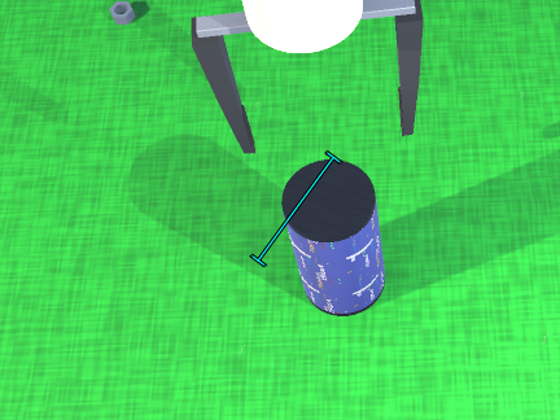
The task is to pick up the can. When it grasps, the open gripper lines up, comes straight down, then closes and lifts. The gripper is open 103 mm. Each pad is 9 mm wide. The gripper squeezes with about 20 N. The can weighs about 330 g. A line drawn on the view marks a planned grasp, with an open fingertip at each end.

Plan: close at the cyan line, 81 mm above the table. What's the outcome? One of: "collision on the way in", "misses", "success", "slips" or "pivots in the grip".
slips
